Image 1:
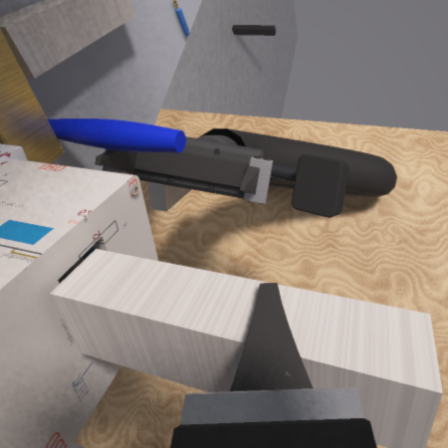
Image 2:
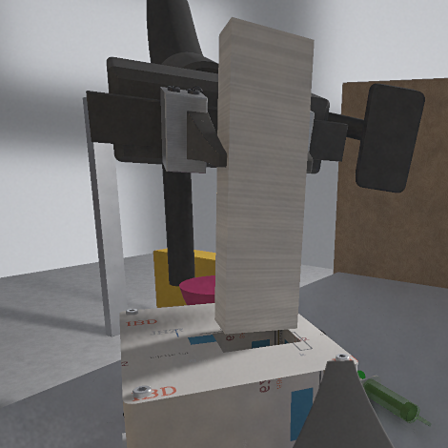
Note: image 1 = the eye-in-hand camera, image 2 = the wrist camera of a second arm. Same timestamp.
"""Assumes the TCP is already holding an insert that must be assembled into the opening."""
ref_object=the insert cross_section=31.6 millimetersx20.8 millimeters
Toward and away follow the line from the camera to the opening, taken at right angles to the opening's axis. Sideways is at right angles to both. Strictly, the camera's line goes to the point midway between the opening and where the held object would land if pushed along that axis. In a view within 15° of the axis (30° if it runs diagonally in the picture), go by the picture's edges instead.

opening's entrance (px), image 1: (93, 287)
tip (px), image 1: (88, 300)
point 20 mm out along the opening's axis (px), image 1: (137, 297)
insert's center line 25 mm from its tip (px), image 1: (145, 314)
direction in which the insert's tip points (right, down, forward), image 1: [-0.96, -0.07, 0.28]
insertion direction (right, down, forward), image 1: [-0.97, -0.10, 0.23]
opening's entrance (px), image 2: (256, 337)
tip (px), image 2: (255, 324)
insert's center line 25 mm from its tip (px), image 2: (257, 268)
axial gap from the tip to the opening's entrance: 3.8 mm
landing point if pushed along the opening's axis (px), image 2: (255, 332)
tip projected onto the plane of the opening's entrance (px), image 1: (80, 298)
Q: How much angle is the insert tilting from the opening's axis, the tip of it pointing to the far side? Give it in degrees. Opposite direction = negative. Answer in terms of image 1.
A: 3
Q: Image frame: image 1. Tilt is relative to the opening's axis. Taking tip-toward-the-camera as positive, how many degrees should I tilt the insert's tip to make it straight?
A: 3 degrees
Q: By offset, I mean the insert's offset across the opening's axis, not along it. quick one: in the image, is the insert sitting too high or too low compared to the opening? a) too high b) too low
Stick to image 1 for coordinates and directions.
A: b
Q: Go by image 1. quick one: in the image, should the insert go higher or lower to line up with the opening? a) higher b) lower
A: a
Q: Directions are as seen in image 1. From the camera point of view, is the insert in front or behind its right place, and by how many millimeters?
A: In front, 4.8 mm
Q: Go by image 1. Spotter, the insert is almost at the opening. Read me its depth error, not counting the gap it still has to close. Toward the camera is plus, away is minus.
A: +4.8 mm
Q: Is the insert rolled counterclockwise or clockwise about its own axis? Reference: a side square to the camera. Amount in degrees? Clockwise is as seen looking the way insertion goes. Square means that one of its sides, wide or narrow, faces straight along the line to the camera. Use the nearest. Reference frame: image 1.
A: 31 degrees clockwise
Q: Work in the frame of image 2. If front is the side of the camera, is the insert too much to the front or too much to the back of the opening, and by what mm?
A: Too much to the back, 6.7 mm.
